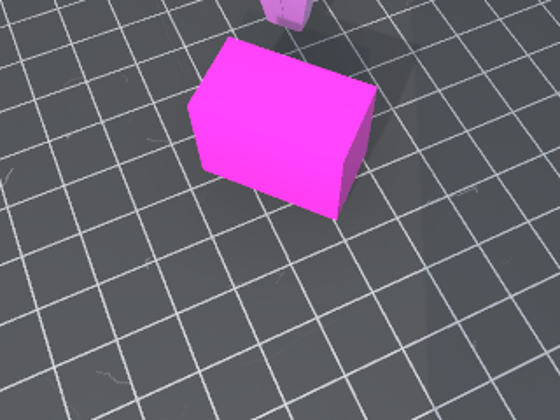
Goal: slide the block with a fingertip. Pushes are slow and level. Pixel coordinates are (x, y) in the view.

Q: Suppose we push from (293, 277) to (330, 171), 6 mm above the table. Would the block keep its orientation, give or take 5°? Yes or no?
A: No
